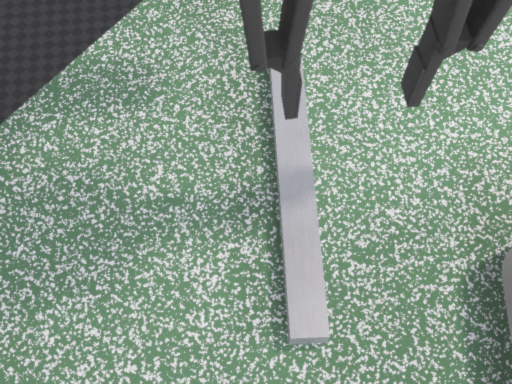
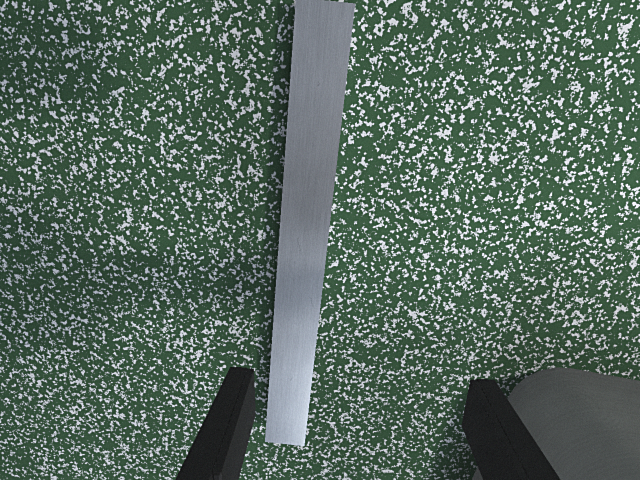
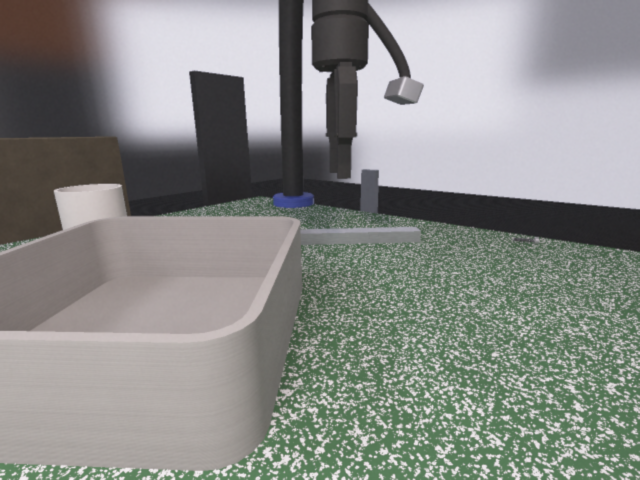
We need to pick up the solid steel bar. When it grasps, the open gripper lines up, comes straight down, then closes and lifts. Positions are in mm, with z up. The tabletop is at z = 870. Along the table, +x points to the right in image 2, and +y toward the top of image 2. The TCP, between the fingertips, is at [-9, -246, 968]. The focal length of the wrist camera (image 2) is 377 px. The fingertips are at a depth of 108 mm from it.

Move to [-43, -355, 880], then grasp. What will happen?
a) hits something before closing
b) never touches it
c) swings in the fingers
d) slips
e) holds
c
